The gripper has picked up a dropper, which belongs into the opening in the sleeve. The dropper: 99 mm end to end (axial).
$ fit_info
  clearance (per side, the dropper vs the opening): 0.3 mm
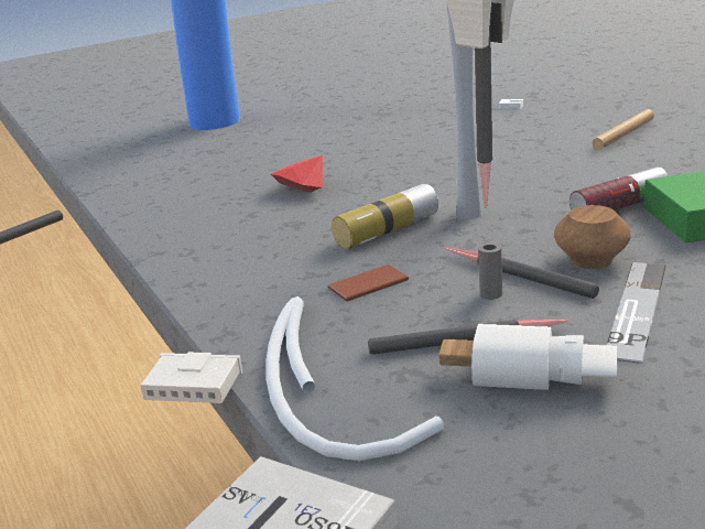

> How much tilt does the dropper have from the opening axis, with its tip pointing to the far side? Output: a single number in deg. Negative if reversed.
-1
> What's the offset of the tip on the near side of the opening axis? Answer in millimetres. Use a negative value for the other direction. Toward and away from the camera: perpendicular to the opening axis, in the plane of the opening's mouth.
-0.4
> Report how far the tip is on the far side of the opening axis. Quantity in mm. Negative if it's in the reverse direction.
0.4
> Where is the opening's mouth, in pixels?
(489, 247)
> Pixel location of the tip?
(485, 207)
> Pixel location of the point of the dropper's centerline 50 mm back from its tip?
(483, 112)
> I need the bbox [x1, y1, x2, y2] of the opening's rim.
[482, 244, 496, 250]
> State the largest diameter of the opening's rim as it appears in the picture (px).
14 px
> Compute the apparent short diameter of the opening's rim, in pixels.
6 px
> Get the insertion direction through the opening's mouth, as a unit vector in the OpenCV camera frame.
[0.09, 0.90, 0.43]
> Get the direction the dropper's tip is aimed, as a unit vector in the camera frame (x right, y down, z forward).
[0.08, 0.90, 0.42]
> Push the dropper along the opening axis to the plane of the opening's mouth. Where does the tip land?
(486, 247)
